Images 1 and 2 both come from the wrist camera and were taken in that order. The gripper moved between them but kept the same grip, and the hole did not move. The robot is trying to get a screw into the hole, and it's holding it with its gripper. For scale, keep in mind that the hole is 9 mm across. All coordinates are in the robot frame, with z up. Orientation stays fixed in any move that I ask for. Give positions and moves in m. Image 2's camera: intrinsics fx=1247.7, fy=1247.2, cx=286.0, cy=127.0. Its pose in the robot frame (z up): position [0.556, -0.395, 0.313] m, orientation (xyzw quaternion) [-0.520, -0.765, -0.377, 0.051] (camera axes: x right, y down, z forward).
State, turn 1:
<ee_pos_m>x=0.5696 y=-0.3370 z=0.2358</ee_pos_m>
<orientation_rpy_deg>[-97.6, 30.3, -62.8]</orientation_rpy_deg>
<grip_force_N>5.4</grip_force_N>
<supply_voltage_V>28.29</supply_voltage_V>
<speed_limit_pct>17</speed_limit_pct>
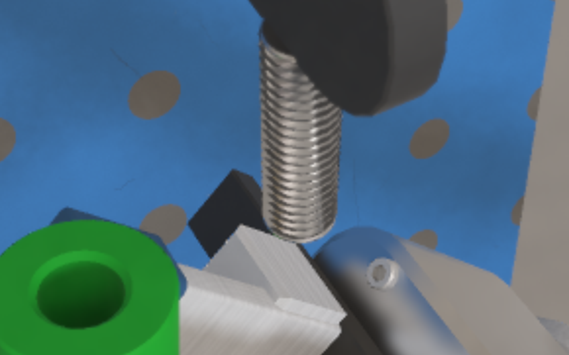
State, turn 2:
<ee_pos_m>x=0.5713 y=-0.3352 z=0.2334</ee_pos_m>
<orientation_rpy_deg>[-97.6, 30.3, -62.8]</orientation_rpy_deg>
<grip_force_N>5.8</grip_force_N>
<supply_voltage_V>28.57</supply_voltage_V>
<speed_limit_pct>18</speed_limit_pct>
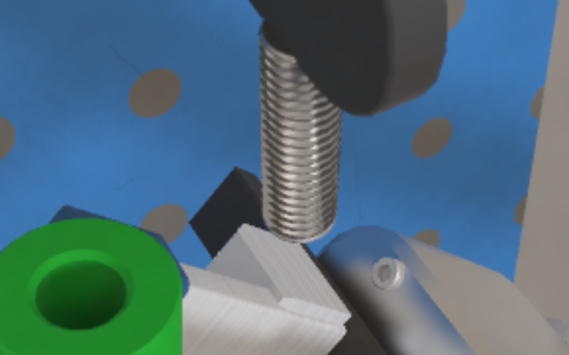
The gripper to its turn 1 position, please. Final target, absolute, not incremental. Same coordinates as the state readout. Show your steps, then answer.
Now at x=0.5713 y=-0.3352 z=0.2334
Move by x=-0.0017 y=-0.0018 z=0.0024
x: 0.5713 - 0.0017 = 0.5696
y: -0.3352 - 0.0018 = -0.3370
z: 0.2334 + 0.0024 = 0.2358
So: x=0.5696 y=-0.3370 z=0.2358
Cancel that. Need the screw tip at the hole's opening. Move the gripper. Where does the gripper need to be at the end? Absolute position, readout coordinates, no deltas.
x=0.5852 y=-0.3543 z=0.2310
